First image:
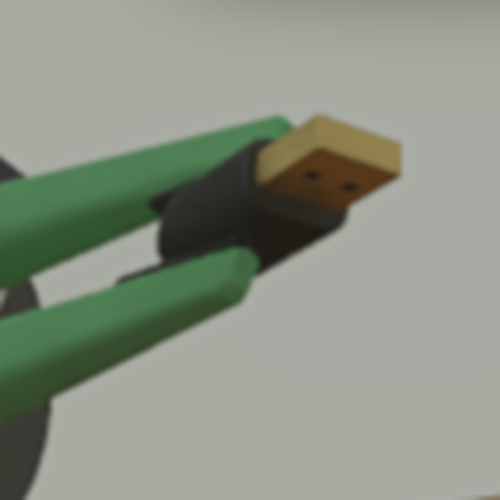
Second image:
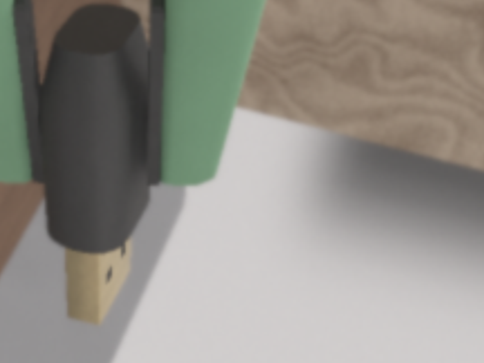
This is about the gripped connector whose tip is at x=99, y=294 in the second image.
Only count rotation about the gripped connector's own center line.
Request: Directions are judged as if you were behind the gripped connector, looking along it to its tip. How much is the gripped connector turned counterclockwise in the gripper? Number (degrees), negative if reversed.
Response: -17
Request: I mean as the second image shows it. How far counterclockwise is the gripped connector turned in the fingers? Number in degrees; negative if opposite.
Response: -17
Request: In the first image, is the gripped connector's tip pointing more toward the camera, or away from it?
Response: toward
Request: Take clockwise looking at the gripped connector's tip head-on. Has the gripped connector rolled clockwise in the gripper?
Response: no
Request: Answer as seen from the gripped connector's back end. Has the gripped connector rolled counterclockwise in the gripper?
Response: no
